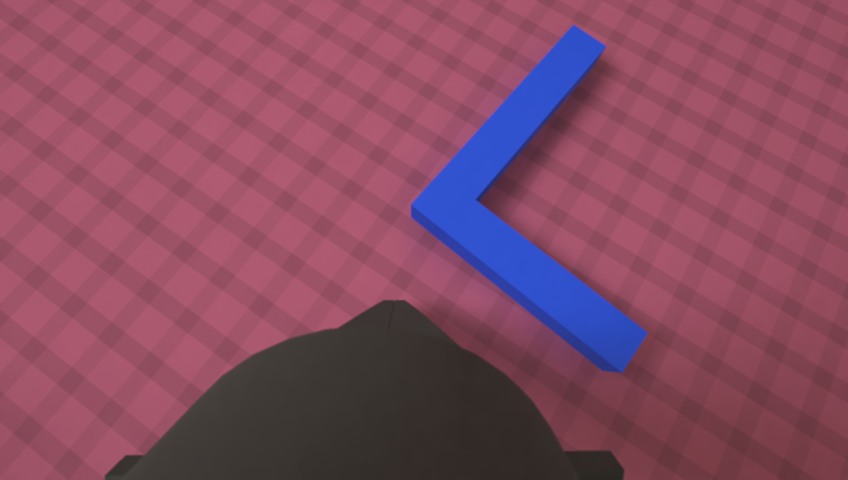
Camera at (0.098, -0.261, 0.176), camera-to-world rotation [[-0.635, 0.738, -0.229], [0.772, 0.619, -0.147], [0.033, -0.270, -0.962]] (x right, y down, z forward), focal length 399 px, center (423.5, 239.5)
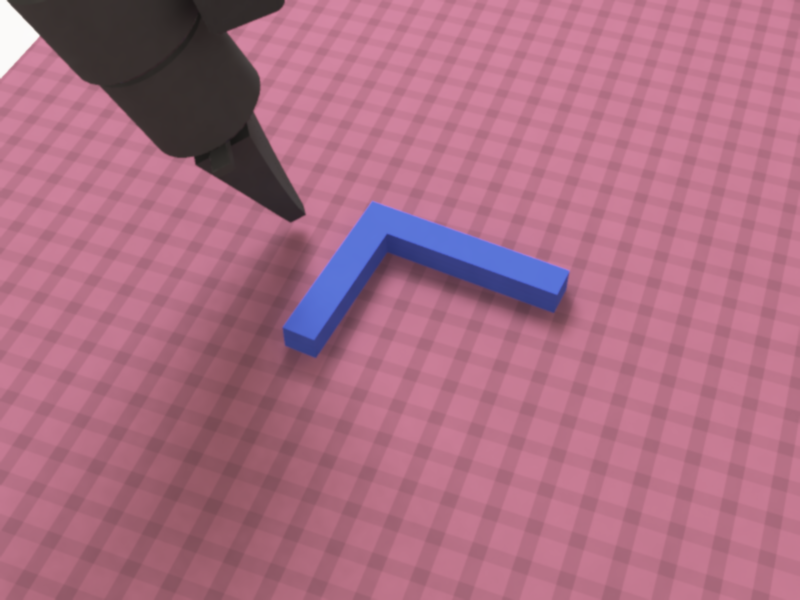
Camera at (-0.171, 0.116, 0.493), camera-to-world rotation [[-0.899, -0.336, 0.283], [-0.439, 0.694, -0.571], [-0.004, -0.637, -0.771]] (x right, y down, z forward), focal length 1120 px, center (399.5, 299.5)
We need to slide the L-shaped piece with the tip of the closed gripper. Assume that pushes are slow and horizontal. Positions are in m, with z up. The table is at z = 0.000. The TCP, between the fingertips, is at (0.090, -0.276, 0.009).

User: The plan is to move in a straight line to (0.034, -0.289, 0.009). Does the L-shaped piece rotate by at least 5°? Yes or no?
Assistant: Yes
